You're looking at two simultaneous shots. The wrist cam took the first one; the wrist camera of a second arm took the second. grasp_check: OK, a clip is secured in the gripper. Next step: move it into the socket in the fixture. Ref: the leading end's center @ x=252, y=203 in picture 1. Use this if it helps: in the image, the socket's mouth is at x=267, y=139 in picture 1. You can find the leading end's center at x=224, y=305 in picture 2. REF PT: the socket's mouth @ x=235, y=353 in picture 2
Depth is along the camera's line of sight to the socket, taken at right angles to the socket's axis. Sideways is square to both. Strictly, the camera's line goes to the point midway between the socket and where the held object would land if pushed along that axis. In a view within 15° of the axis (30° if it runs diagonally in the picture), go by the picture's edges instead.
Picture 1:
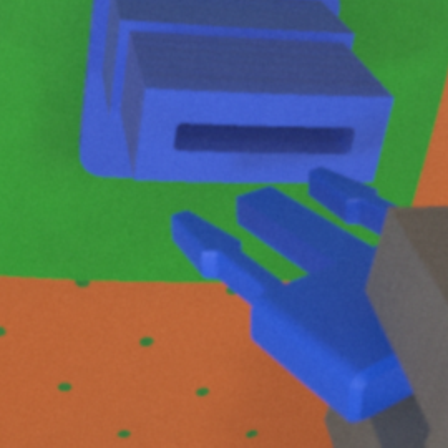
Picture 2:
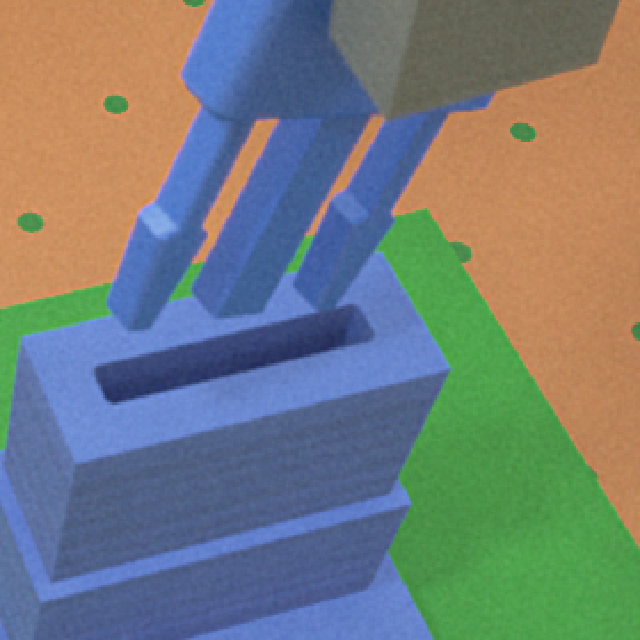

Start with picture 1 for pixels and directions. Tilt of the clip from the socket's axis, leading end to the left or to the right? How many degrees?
left, 21 degrees
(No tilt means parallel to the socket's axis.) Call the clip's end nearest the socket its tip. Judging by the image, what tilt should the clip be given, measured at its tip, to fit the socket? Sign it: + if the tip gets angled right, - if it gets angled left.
21°
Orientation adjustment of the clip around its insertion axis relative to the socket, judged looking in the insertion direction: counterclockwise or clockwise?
clockwise
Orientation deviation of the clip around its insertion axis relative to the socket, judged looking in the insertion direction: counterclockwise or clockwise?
counterclockwise
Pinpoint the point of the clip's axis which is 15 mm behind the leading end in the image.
x=310, y=241
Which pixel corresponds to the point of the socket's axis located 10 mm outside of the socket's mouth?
x=282, y=168
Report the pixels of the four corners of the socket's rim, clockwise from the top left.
x=176, y=122, x=356, y=127, x=349, y=154, x=172, y=150
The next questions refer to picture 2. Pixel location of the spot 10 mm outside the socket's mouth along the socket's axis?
x=252, y=298
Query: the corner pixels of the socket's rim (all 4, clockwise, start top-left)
x=90, y=367, x=357, y=302, x=378, y=339, x=107, y=406
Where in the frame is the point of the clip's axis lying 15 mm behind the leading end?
x=286, y=188
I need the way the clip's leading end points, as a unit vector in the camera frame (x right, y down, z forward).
[-0.28, 0.72, 0.63]
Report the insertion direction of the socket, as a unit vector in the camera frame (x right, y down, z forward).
[-0.01, 0.56, 0.83]
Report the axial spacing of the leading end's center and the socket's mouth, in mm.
15 mm
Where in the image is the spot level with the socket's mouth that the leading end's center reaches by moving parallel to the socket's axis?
x=199, y=389
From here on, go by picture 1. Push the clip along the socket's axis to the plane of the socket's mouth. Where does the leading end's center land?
x=231, y=156
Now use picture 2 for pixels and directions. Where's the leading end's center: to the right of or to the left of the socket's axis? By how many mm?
left, 3 mm
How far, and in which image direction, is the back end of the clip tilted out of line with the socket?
10° to the right
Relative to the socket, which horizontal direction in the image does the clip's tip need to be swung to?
Right
